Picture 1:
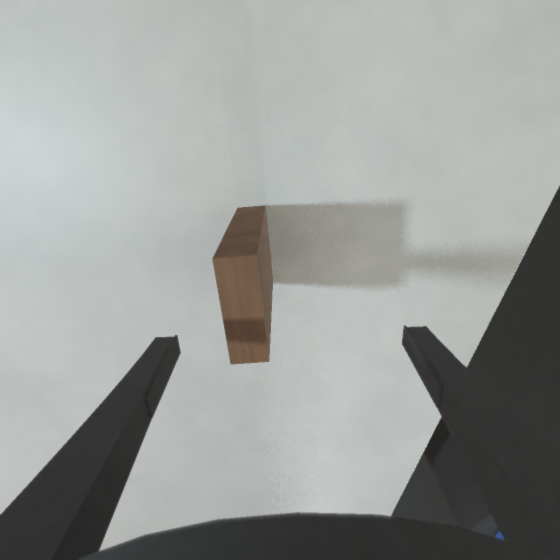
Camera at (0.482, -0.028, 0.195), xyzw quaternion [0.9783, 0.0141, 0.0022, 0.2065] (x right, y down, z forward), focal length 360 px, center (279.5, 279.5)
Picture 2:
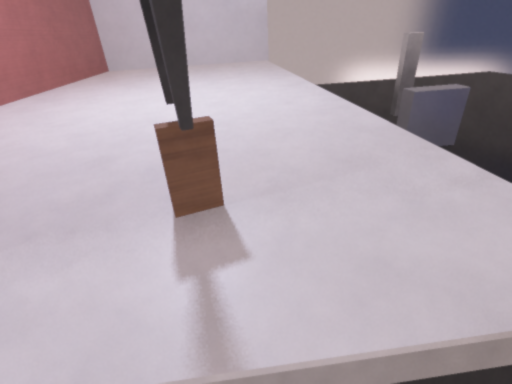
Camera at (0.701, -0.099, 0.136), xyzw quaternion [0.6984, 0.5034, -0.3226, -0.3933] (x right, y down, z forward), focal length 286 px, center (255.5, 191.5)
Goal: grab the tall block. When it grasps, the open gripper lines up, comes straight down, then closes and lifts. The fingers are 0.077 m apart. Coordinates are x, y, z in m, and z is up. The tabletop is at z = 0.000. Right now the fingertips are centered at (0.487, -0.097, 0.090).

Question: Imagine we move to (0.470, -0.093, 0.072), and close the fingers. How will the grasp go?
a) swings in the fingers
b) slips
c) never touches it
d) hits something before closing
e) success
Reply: e
